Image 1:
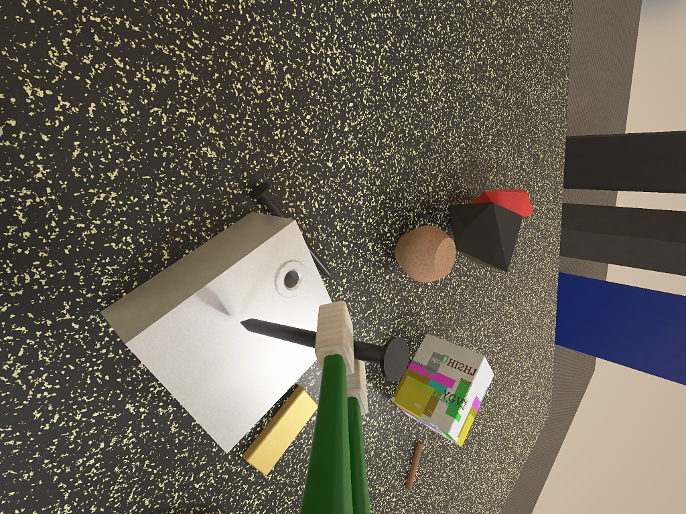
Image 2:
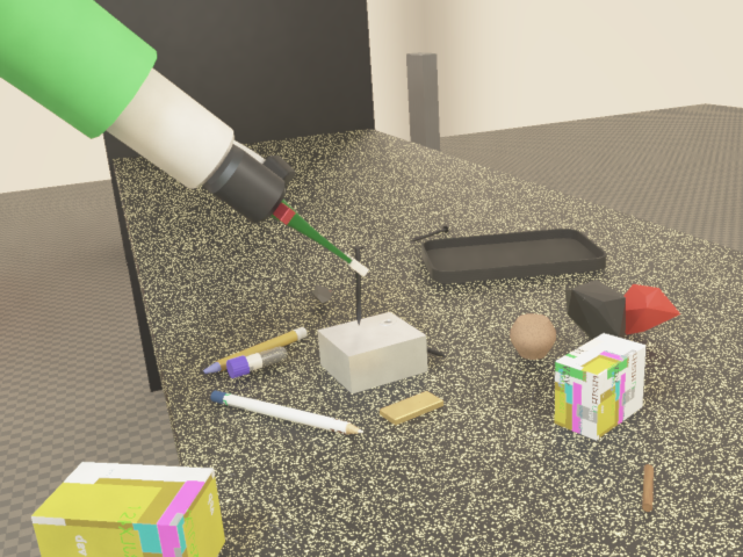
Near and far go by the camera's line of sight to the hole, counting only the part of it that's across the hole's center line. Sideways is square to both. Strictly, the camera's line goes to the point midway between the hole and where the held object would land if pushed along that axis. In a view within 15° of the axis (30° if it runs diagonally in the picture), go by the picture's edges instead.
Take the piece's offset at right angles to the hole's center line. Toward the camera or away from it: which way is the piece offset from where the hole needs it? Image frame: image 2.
Toward
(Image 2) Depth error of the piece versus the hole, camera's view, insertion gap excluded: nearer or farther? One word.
nearer
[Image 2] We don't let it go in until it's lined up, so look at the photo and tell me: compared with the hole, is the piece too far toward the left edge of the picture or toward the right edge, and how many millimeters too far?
Toward the left edge, 24 mm
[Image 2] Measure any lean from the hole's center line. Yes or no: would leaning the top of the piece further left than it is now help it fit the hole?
yes
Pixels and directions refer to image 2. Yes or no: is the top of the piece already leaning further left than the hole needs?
no
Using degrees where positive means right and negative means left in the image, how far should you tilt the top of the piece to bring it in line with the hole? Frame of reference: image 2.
-3°
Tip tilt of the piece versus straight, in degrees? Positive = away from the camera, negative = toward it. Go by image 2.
-10°
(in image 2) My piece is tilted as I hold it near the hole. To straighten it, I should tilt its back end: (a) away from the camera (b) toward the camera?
b
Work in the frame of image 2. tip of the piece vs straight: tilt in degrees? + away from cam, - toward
-10°
